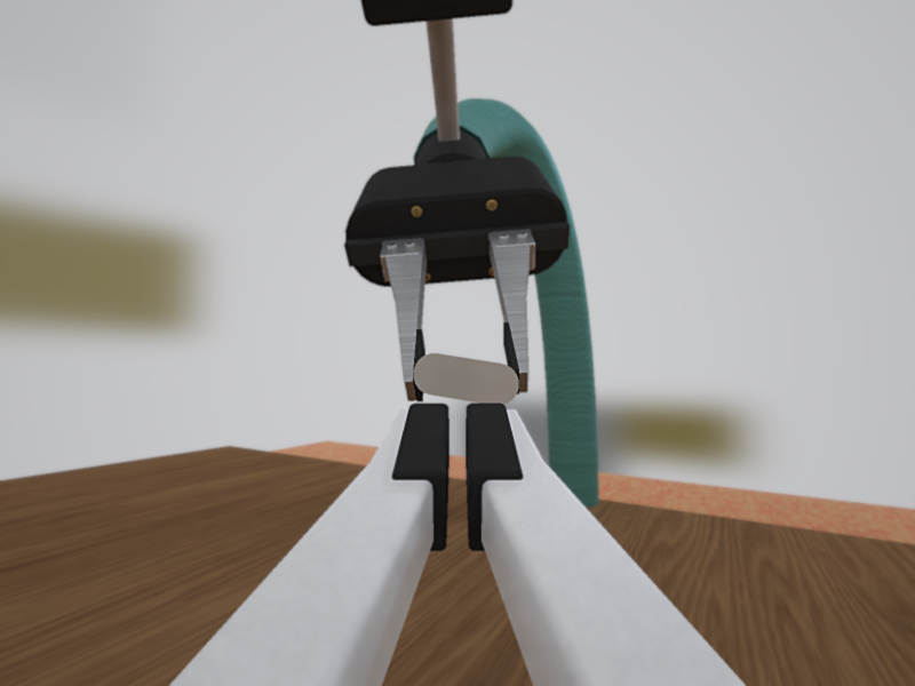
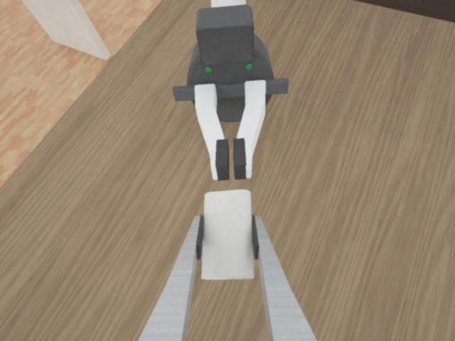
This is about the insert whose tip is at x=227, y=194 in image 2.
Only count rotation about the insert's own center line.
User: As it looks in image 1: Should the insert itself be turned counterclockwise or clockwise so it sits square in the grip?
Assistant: Counterclockwise
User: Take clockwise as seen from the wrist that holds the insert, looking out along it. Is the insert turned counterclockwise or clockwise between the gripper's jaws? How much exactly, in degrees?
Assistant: 13.4° counterclockwise
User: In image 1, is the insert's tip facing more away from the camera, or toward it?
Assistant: Toward
